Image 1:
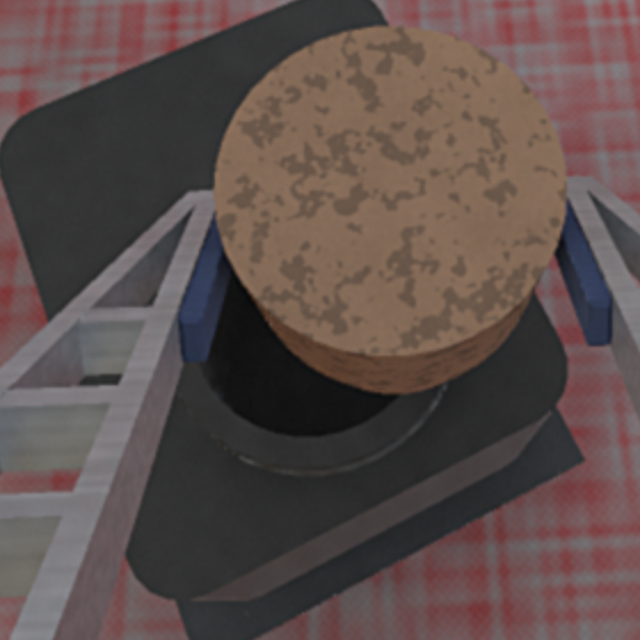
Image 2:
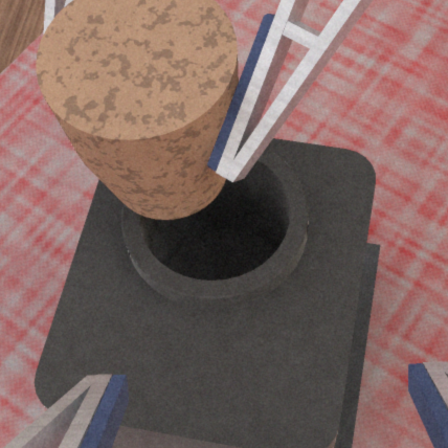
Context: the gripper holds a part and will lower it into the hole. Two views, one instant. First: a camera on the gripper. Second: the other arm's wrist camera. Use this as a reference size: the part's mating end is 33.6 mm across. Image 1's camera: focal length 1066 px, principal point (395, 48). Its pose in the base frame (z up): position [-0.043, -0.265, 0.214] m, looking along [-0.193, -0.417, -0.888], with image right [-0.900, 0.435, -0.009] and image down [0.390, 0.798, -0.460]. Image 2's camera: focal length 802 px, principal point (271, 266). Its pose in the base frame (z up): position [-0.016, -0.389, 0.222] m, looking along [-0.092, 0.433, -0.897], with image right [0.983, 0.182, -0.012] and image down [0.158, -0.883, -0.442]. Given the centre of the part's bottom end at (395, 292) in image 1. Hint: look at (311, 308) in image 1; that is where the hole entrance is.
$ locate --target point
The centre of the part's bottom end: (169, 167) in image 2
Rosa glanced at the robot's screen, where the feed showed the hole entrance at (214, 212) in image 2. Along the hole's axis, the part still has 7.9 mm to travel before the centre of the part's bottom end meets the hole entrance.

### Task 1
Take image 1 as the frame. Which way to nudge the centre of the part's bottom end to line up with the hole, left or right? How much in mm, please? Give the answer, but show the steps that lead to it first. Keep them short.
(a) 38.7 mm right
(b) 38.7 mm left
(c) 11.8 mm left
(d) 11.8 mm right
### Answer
Bottom at (395, 292), hole at (311, 308)
Gap along the axis ≈ 7.9 mm
Pushed straight in, it lands at (396, 307)
Its miss has a component of 85.3 px right
Scale that way ≈ 7.21 px/mm
Offset = 85.3 / 7.21 = 11.8 mm
Final answer: c

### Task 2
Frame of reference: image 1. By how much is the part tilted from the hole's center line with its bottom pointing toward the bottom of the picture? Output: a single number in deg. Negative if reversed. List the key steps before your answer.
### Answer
Bottom at (395, 292)
30 mm back along its center line: (391, 208)
If it were straight, that would be at (393, 220)
The difference has a component of 12.5 px toward the top of the picture
At about 8.96 px/mm, that's 12.5 / 8.96 = 1.4 mm
Its tail end leans asin(1.4 / 30) = 3° that way, so its bottom points toward the bottom of the picture
Final answer: +3

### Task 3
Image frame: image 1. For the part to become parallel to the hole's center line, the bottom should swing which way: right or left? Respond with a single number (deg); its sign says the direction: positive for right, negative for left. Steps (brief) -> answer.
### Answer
Bottom at (395, 292)
30 mm back along its center line: (391, 208)
If it were straight, that would be at (393, 220)
The difference has a component of 1.7 px left
At about 9.31 px/mm, that's 1.7 / 9.31 = 0.2 mm
Its tail end leans asin(0.2 / 30) = 0° that way
Final answer: 0
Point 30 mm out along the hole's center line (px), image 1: (290, 243)
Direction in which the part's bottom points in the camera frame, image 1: [0.02, 0.50, 0.87]
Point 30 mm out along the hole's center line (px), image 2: (202, 133)
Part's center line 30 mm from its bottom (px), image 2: (145, 83)
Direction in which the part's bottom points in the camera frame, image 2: [0.04, 0.40, 0.91]
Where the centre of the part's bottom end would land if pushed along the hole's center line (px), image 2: (173, 186)
